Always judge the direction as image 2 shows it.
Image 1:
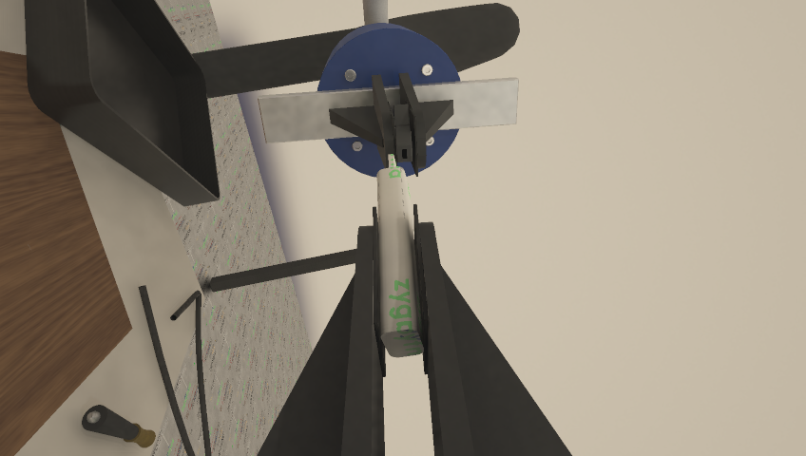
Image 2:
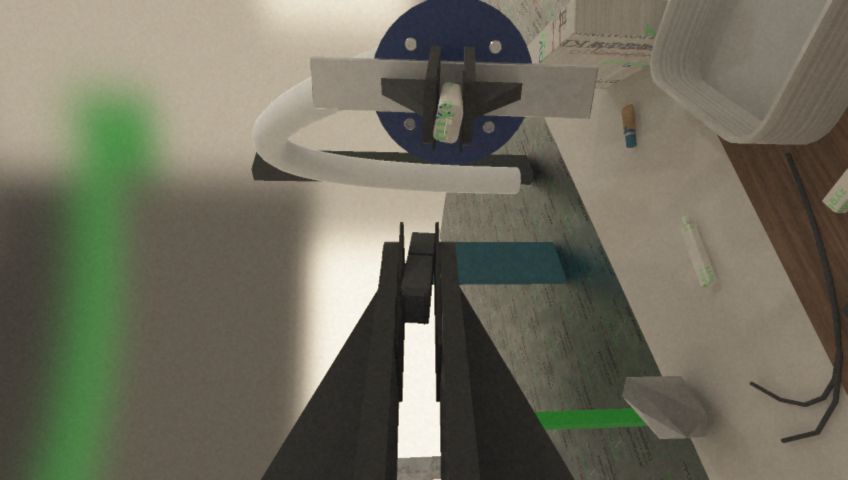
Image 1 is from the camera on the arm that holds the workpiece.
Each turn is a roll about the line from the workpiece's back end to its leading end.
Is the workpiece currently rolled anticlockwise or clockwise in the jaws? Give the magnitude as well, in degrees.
Clockwise, 9°
